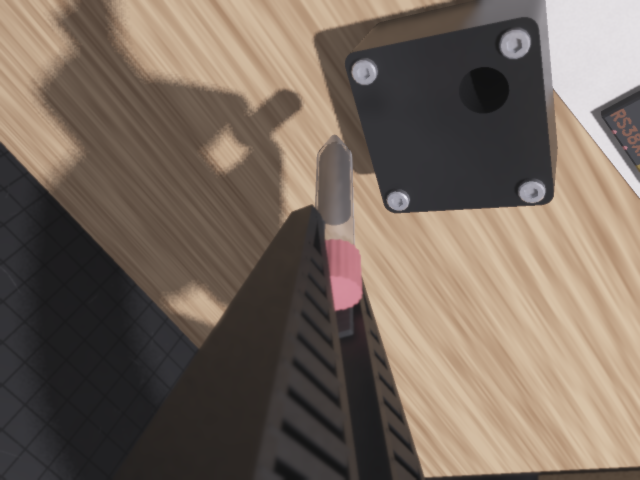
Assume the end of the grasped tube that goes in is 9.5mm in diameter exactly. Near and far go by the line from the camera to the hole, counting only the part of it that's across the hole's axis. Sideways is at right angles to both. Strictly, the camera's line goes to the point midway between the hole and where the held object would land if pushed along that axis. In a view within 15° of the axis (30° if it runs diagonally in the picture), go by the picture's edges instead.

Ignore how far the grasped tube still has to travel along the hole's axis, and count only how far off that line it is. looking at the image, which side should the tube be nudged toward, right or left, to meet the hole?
right
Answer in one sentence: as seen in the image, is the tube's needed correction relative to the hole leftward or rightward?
Its needed correction is rightward.
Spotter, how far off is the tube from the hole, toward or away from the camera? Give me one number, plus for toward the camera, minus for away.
-27 mm
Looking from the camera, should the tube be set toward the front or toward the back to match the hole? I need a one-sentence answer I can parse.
It should be set toward the front.
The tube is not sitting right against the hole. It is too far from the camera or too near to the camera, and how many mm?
Too far from the camera, by 27 mm.
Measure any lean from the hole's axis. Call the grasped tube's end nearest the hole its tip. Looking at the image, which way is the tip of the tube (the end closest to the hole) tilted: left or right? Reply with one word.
left
